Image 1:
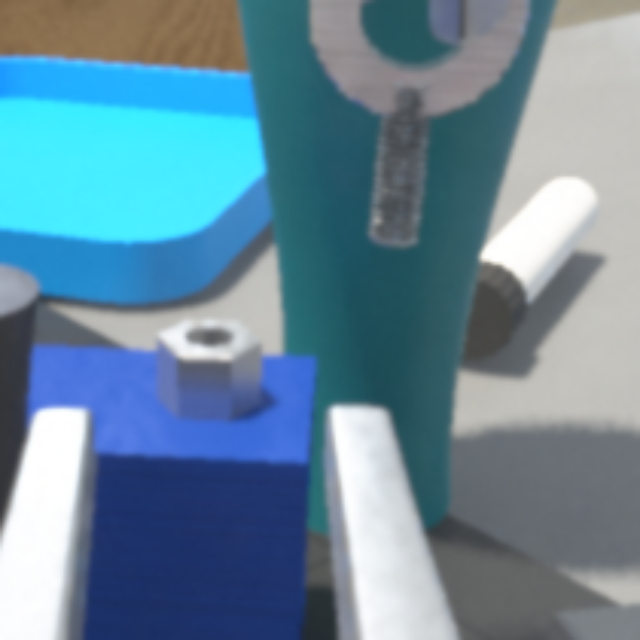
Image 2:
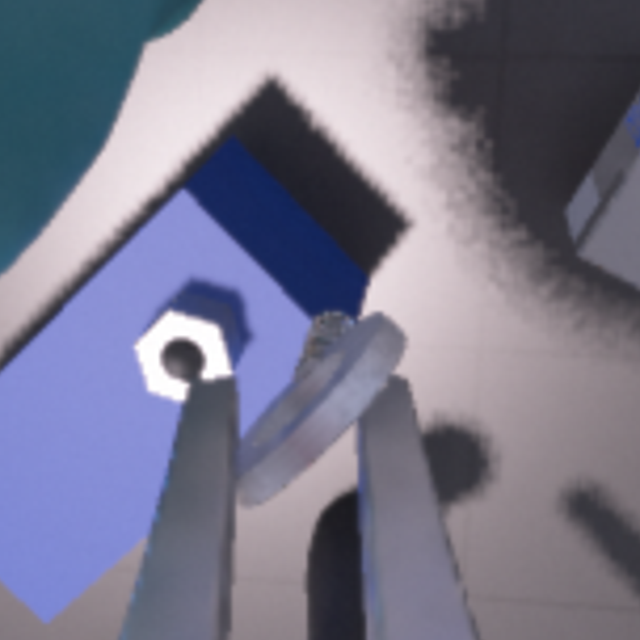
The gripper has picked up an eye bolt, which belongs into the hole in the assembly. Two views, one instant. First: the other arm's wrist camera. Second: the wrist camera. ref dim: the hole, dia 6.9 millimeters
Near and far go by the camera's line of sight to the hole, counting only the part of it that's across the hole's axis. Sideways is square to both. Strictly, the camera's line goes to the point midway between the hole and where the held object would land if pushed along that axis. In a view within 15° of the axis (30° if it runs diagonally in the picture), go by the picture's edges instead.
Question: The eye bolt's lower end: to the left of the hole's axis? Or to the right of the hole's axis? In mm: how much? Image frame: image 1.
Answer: Right, 23 mm
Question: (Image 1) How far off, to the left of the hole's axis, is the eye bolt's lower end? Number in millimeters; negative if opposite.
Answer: -23
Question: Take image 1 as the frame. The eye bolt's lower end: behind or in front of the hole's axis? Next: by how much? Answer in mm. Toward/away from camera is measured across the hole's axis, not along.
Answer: In front, 9 mm
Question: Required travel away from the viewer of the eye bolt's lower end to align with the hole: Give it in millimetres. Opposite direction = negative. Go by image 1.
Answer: 9
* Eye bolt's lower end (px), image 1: (393, 238)
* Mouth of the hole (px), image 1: (209, 336)
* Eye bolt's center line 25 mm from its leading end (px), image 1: (415, 29)
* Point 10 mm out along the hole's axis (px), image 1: (209, 266)
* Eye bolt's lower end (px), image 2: (332, 333)
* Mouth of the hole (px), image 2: (183, 359)
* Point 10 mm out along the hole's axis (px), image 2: (167, 384)
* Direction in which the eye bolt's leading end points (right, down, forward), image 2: [0.16, -0.39, 0.91]
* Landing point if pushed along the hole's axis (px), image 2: (346, 292)
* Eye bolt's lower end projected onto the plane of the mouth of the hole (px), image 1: (383, 369)
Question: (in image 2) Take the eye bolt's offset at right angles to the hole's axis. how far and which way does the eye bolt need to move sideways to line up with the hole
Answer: 16 mm left
